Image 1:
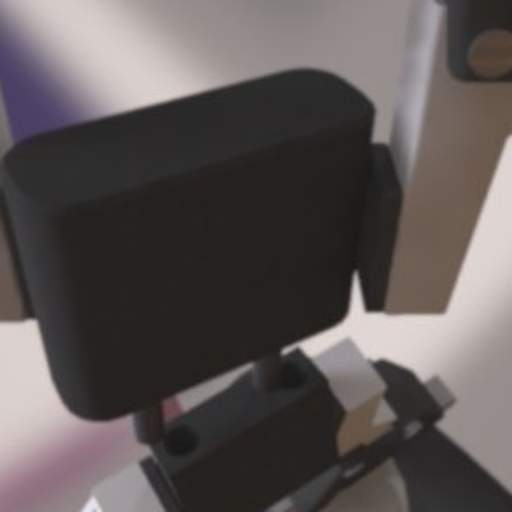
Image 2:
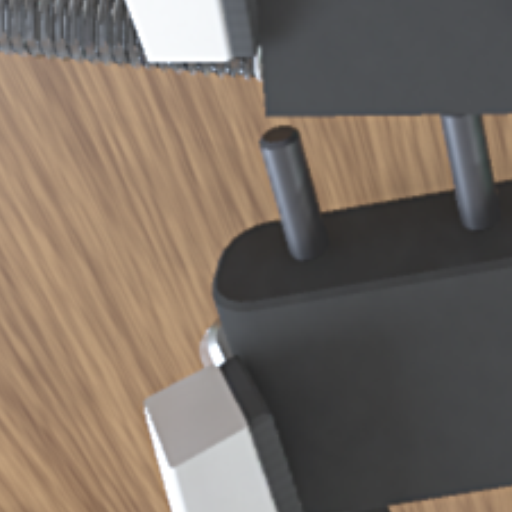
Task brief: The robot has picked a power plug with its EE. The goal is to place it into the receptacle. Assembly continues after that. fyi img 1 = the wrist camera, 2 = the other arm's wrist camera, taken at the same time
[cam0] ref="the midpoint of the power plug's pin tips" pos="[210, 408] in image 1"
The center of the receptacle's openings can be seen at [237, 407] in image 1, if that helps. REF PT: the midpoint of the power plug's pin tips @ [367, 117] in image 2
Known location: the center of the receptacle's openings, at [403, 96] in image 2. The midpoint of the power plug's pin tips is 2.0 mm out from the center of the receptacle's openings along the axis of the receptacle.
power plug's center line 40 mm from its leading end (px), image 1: [200, 179]
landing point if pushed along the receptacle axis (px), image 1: [213, 416]
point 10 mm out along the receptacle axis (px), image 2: [405, 179]
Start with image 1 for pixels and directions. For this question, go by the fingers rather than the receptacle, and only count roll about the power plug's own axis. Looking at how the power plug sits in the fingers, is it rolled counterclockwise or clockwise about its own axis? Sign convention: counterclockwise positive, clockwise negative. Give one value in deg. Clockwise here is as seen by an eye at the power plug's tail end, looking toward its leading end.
28
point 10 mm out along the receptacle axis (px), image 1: [225, 365]
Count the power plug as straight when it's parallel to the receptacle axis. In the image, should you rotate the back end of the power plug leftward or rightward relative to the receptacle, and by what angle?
Leftward, 10°
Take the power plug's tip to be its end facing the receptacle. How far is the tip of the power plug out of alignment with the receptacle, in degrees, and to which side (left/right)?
10 degrees, left
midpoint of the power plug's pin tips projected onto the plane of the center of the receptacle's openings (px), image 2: [367, 100]
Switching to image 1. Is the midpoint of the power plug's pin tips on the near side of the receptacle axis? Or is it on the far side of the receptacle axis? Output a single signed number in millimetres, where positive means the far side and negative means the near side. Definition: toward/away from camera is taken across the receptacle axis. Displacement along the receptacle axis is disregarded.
-0.2
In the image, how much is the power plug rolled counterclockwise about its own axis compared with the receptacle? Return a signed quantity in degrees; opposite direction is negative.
-1
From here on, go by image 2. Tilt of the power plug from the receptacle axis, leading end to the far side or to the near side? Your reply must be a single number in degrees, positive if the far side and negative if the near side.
-1
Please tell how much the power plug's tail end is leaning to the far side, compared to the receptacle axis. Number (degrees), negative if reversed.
1
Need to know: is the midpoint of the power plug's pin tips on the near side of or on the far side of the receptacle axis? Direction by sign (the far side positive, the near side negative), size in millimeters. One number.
-0.6
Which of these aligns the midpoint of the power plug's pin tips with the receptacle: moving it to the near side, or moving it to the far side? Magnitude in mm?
far side, 0.6 mm
